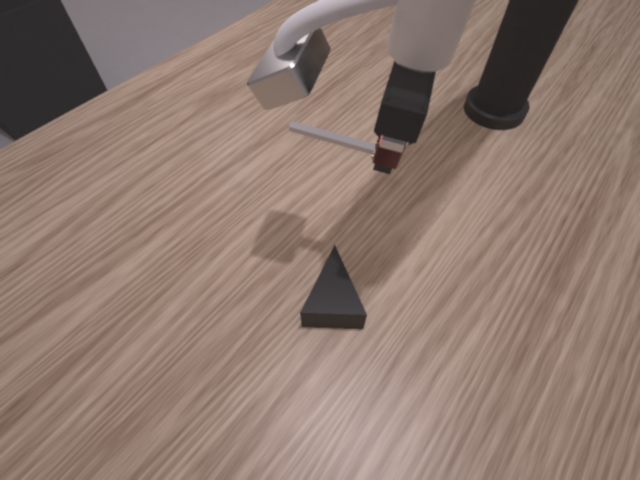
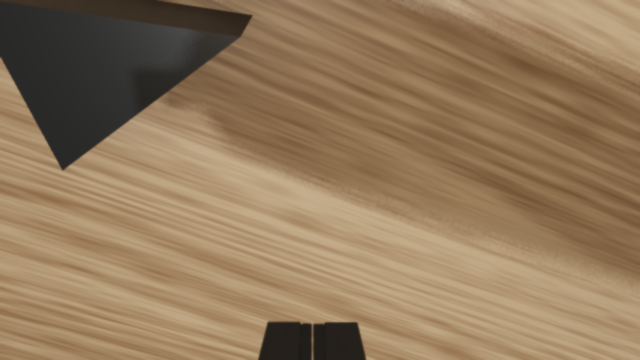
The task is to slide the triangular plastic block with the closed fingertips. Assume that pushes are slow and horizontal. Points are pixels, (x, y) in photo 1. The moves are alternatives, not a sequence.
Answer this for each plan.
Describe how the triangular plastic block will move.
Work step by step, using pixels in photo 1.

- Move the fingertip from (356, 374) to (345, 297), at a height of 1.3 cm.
Center of mass: (333, 296)
Looking along the push, its line passes 1.3 cm right of the center of mass.
Pushing on the right turns it counterclockwise.
Answer: It slides, and turns counterclockwise by about 60° (seen from above).

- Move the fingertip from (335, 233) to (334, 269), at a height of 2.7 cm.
Center of mass: (333, 296)
Looking along the push, its line passes 0.1 cm left of the center of mass.
That leaves almost no lever to turn it.
Answer: It slides along with almost no turn.

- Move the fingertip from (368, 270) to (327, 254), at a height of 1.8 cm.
Center of mass: (333, 296)
Looking along the push, its line passes 4.3 cm right of the center of mass.
Pushing on the right turns it counterclockwise.
Answer: It slides, and turns counterclockwise by about 30° (seen from above).

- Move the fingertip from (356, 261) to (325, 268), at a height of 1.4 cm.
Center of mass: (333, 296)
Looking along the push, its line passes 3.6 cm right of the center of mass.
Pushing on the right turns it counterclockwise.
Answer: It slides, and turns counterclockwise by about 45° (seen from above).

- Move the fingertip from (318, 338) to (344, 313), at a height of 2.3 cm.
Center of mass: (333, 296)
Looking along the push, its line passes 2.1 cm right of the center of mass.
Pushing on the right turns it counterclockwise.
Answer: It slides, and turns counterclockwise by about 15° (seen from above).
